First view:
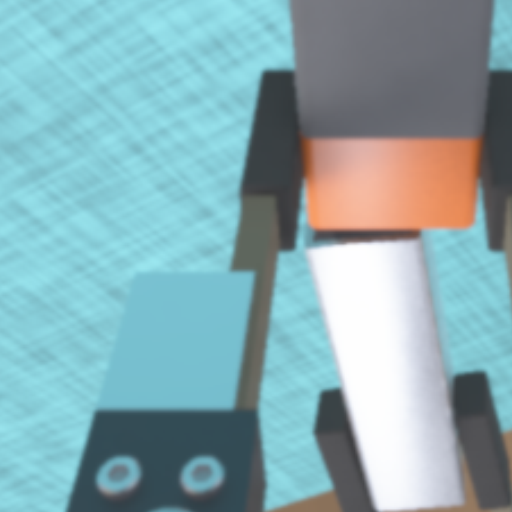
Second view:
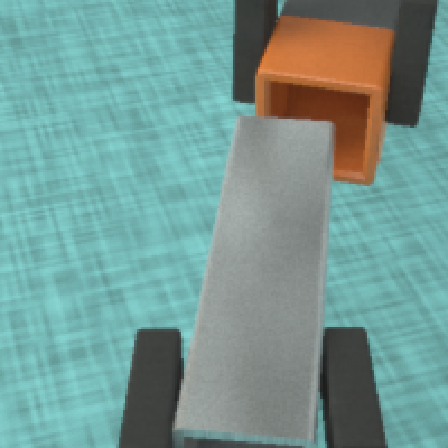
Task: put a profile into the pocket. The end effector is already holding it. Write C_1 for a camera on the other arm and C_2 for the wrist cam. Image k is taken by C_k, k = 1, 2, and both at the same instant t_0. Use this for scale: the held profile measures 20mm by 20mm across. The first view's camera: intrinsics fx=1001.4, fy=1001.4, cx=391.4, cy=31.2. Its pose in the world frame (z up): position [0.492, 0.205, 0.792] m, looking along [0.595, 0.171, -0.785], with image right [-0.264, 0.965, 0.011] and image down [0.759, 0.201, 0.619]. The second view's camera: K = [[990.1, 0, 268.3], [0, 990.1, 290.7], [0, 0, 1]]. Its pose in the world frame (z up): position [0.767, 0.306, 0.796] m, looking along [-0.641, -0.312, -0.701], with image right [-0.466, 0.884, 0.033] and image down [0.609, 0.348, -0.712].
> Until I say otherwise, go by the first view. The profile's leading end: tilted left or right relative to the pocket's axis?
Left
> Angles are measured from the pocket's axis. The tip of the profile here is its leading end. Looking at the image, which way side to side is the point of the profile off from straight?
Left
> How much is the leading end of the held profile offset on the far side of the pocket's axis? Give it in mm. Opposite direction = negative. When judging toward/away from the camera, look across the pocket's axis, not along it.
0.8
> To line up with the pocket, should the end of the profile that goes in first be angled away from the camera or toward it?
toward
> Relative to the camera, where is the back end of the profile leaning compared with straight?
Toward the camera
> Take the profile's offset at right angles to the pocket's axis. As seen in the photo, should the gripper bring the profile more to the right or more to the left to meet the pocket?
It should bring it more to the right.
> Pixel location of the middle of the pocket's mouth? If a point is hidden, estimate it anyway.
(391, 165)
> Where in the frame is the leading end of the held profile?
(363, 201)
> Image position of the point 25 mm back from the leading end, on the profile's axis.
(383, 296)
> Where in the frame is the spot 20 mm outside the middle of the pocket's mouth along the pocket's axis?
(391, 239)
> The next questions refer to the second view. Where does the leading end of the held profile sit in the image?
(283, 160)
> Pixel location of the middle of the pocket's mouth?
(316, 131)
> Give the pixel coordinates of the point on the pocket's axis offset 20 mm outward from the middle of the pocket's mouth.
(297, 193)
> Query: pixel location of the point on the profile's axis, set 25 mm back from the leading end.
(274, 236)
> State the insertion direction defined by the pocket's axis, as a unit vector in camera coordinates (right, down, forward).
[0.22, -0.72, 0.66]
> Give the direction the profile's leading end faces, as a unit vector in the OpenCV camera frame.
[0.08, -0.66, 0.75]
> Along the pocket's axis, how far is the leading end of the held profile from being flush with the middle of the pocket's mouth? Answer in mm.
10.2 mm
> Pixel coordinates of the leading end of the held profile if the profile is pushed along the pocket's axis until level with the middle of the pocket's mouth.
(293, 130)
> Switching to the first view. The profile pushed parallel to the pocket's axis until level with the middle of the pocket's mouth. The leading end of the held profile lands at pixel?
(362, 162)
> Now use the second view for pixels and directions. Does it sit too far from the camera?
Yes.
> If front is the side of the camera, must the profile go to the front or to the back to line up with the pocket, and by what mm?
To the front, 1.6 mm.
